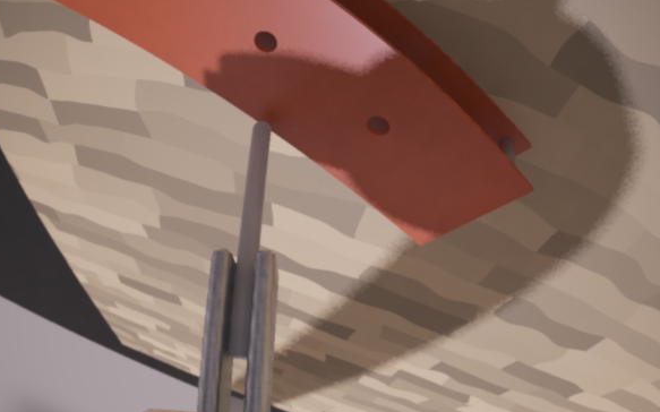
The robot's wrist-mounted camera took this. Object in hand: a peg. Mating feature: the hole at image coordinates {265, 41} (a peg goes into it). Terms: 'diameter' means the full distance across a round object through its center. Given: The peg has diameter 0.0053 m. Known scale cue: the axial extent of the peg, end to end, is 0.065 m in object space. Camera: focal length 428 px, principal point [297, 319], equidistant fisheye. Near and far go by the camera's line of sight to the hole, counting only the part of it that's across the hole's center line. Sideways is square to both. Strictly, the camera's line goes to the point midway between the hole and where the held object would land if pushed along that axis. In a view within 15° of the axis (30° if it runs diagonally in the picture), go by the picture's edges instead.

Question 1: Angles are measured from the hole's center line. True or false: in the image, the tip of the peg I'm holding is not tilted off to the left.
False
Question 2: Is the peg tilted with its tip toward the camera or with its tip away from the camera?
It's tilted 2.8° with its tip toward the camera.
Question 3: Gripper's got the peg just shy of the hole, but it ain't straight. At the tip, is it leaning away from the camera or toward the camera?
Toward
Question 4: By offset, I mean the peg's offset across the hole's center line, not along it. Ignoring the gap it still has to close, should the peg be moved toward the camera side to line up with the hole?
Yes
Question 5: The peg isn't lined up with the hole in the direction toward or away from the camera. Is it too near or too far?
Too far
